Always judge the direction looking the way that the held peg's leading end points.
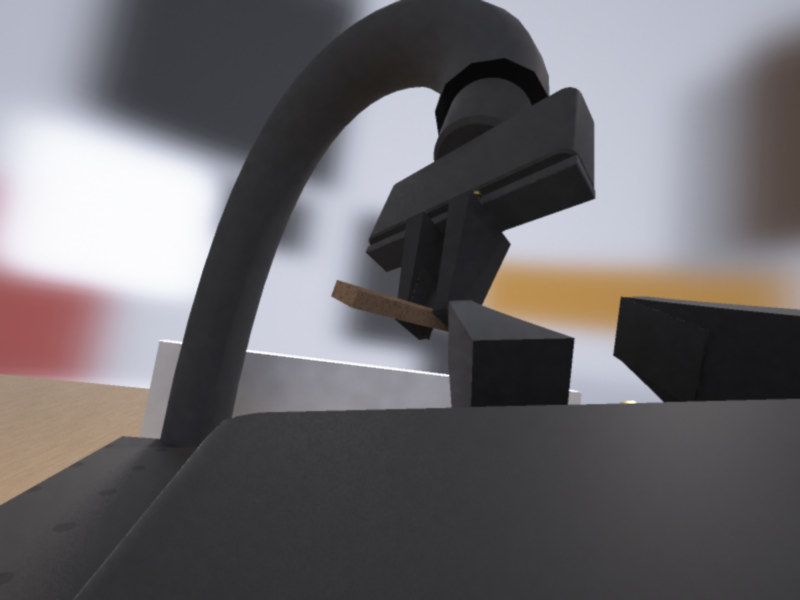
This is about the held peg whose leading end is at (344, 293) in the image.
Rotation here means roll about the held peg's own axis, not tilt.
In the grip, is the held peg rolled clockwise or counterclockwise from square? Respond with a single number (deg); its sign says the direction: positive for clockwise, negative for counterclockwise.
-28
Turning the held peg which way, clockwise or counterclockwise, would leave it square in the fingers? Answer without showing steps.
Clockwise
